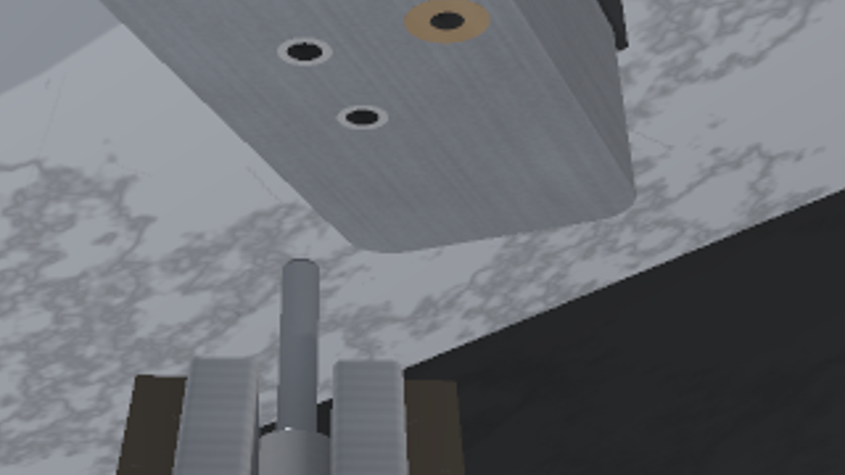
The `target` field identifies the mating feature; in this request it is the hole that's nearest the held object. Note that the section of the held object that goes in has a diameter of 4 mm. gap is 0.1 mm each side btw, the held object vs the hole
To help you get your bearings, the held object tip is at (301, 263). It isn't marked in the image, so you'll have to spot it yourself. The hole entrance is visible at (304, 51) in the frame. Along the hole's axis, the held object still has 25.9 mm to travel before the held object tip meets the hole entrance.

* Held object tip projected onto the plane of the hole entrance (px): (304, 48)
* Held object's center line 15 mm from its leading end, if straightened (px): (298, 410)
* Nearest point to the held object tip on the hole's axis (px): (301, 265)
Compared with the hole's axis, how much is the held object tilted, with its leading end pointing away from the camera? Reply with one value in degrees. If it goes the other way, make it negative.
+0.5
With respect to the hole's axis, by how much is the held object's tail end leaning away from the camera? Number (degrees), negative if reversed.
-0.5
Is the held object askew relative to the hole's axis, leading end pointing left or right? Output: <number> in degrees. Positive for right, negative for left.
+0.7
